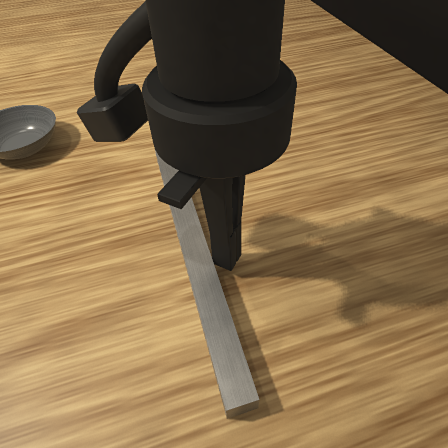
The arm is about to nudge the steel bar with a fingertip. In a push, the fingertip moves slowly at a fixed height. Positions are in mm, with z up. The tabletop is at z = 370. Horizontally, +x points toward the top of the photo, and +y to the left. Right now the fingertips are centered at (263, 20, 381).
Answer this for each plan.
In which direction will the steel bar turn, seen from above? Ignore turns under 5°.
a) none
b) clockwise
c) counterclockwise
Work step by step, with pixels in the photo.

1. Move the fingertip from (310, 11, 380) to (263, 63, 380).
Center of mass: (193, 245)
Path: (236, 218) to (177, 260)
Looking along the push, its line passes 3 mm left of the center of mass.
That leaves almost no lever to turn it.
Answer: a
